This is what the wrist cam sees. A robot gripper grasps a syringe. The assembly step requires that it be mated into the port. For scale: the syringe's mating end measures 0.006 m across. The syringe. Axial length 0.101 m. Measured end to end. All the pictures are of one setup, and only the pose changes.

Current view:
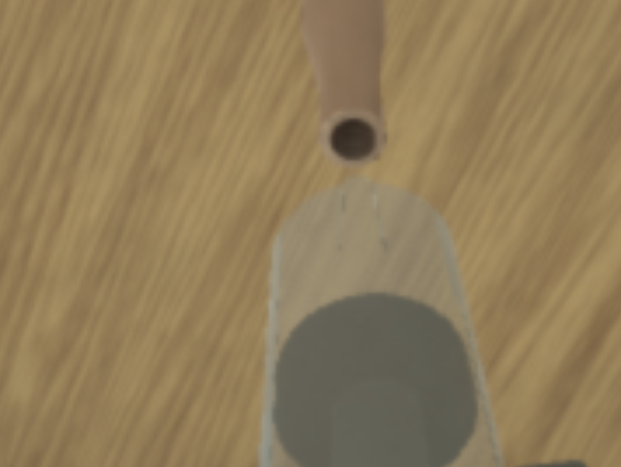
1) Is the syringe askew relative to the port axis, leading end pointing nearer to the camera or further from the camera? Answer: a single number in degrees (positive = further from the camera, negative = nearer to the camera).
0

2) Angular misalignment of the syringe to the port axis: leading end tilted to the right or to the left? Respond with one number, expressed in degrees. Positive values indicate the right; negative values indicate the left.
0
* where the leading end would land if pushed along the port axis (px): [355, 164]
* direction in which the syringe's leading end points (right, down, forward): [-0.05, -0.37, 0.93]
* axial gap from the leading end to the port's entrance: 7.3 mm

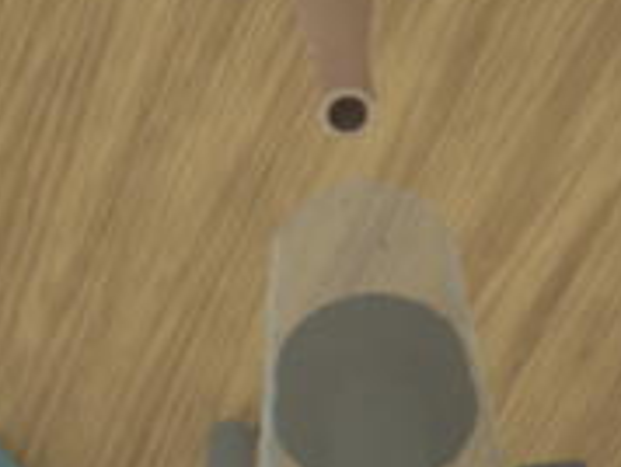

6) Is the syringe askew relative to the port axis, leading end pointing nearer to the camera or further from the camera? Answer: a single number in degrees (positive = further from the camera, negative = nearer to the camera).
3

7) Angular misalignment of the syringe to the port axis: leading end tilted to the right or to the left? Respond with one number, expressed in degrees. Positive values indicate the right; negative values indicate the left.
1
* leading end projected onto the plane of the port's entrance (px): [346, 101]
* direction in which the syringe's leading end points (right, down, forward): [-0.05, -0.37, 0.93]
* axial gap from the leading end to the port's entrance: 25.5 mm

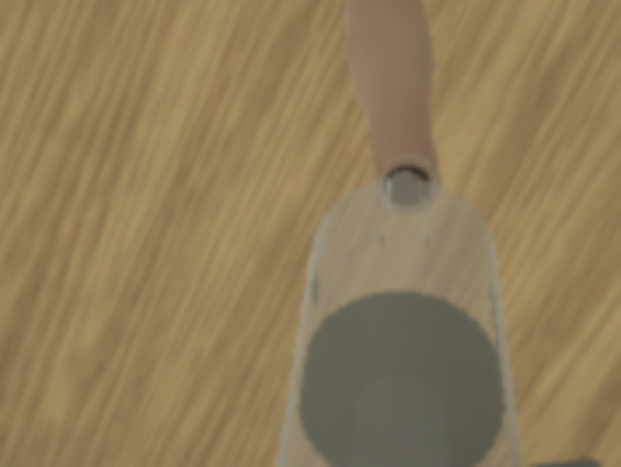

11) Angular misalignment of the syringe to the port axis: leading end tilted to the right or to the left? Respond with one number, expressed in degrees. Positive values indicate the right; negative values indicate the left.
4
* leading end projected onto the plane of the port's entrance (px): [403, 175]
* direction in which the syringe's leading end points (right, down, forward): [0.05, -0.38, 0.92]
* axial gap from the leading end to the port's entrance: 2.8 mm

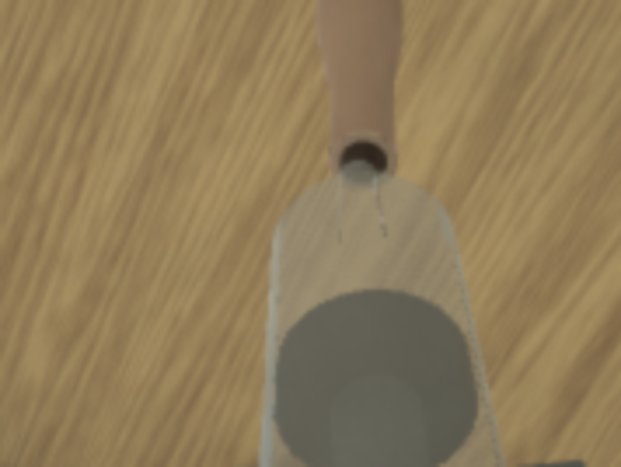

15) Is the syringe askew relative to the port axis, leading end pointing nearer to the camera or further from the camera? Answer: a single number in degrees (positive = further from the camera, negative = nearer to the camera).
0

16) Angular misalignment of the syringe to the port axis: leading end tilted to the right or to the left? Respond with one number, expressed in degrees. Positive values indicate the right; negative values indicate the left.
-2
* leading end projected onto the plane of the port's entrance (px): [358, 168]
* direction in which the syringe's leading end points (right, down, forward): [-0.05, -0.41, 0.91]
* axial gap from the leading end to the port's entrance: 1.6 mm

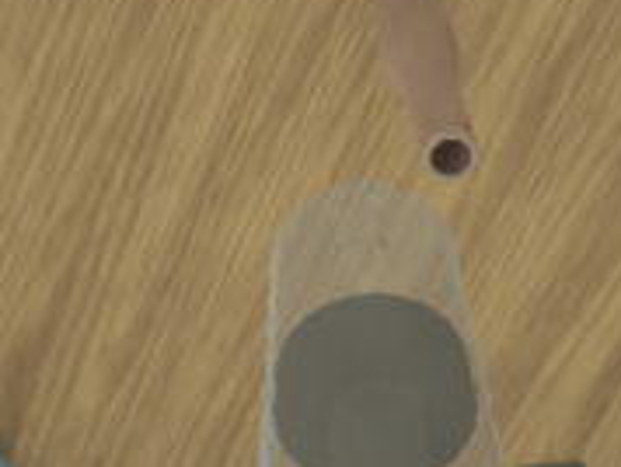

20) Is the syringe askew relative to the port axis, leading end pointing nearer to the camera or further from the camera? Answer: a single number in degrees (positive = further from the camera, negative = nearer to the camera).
-1

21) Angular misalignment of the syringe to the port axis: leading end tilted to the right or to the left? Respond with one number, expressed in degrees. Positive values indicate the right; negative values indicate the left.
1
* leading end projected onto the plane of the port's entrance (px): [351, 125]
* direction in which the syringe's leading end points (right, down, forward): [-0.05, -0.37, 0.93]
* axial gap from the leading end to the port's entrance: 20.7 mm

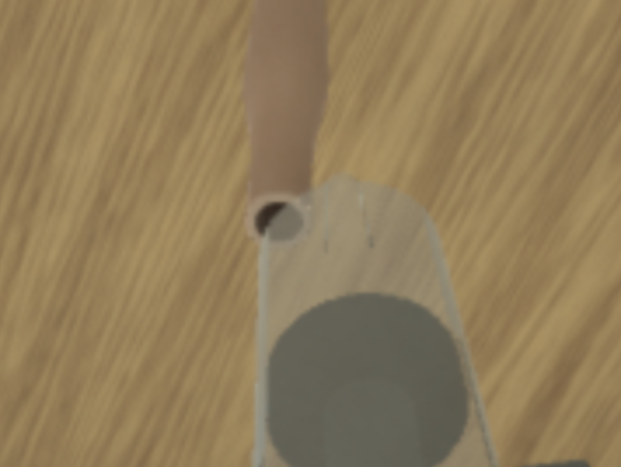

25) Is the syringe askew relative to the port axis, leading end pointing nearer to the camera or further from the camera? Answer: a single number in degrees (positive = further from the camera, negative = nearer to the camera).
0

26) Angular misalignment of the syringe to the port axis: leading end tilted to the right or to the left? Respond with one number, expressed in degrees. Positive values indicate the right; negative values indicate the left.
-2
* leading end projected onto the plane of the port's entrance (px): [342, 182]
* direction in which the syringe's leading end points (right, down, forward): [-0.08, -0.38, 0.92]
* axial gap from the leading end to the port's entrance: 1.3 mm

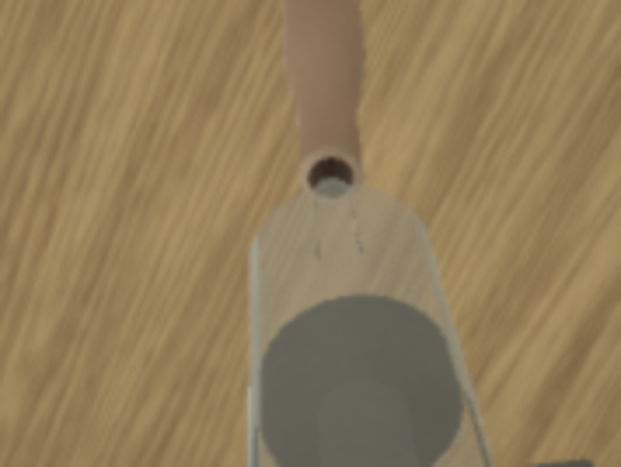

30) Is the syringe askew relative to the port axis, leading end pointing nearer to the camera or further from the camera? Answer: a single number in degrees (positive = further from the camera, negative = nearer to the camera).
0

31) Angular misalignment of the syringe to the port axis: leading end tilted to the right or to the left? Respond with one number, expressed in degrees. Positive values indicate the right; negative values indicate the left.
-3
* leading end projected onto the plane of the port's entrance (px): [329, 166]
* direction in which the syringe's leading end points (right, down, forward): [-0.10, -0.36, 0.93]
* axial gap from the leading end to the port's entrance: 7.7 mm

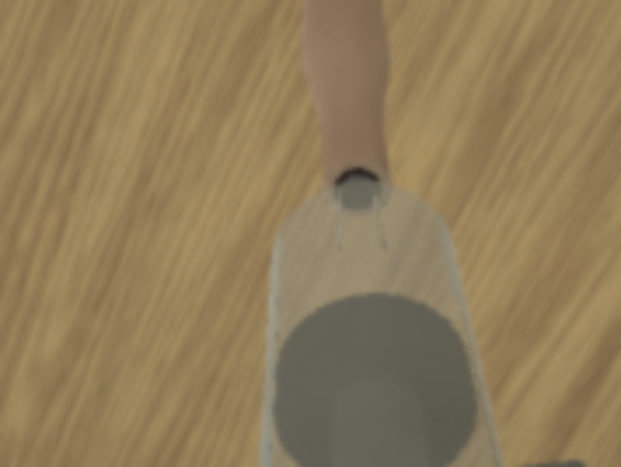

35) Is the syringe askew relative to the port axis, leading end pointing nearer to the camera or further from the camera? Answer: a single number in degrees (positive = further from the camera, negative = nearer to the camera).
0

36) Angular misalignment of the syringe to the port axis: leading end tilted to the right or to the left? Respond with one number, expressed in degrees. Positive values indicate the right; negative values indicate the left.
0
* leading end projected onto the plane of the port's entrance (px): [357, 189]
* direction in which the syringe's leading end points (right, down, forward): [-0.05, -0.37, 0.93]
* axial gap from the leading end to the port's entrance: 0.2 mm
